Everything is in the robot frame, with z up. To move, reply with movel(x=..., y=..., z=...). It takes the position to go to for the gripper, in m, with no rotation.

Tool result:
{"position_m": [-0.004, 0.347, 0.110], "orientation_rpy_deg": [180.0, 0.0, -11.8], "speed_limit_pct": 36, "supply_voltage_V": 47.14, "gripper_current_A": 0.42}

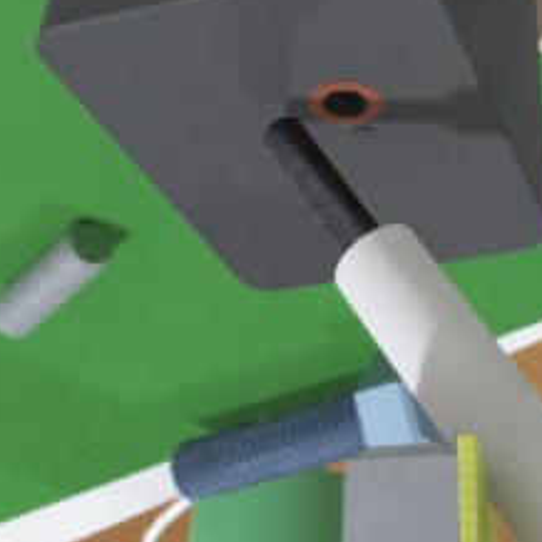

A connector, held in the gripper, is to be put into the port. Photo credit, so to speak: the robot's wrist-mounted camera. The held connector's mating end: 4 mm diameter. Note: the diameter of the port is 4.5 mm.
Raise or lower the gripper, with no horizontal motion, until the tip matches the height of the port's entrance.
movel(x=-0.004, y=0.347, z=0.108)
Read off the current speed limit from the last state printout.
36%
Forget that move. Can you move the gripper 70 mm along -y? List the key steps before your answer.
Now at [-0.004, 0.347, 0.110]
Move by [0.000, -0.070, 0.000]
x: -0.004 + 0.000 = -0.004
y: 0.347 - 0.070 = 0.277
z: 0.110 + 0.000 = 0.110
Answer: movel(x=-0.004, y=0.277, z=0.110)
